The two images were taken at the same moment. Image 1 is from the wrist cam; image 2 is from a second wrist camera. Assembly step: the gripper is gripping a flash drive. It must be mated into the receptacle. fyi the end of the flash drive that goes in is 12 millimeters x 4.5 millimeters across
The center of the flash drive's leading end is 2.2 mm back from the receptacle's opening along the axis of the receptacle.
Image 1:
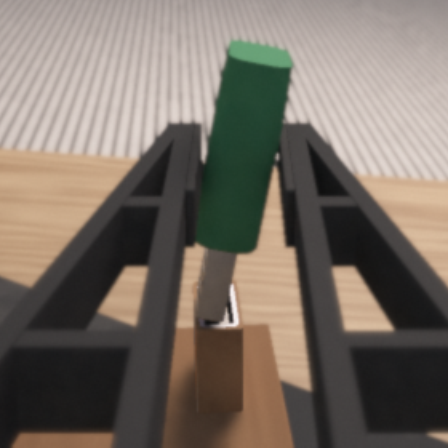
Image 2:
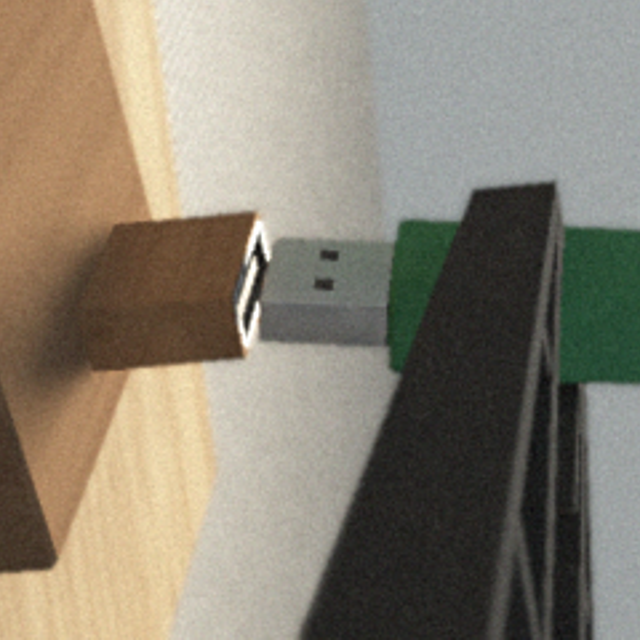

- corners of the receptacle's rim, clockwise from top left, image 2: [258, 225], [268, 265], [245, 342], [235, 300]
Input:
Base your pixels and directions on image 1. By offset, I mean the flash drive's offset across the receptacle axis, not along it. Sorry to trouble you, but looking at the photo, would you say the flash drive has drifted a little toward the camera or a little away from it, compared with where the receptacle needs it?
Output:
toward
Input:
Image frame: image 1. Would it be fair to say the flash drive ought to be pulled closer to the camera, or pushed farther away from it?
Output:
pushed
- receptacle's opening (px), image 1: [217, 304]
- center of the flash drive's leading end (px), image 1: [210, 302]
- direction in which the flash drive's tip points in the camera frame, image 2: [-1.00, -0.04, 0.01]
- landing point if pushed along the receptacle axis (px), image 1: [210, 314]
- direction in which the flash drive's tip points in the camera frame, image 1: [-0.19, 0.96, 0.21]
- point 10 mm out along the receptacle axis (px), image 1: [216, 247]
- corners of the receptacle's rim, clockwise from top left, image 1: [200, 285], [229, 284], [234, 324], [204, 325]
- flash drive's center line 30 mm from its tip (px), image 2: [583, 302]
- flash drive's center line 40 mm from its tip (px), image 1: [259, 57]
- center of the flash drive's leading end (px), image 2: [266, 287]
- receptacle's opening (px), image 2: [252, 282]
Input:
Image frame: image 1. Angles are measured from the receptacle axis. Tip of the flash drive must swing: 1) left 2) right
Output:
2
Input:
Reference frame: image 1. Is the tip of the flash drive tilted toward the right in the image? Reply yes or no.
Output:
no
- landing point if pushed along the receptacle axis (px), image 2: [244, 289]
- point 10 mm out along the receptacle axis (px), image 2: [353, 273]
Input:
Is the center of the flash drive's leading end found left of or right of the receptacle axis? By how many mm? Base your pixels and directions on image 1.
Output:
left, 1 mm
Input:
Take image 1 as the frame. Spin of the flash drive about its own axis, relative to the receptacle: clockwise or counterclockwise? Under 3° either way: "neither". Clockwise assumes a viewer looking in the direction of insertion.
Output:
clockwise
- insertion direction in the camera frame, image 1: [0.00, 0.96, 0.27]
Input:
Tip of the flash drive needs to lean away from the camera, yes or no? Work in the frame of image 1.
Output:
Yes
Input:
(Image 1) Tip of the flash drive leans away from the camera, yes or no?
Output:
No
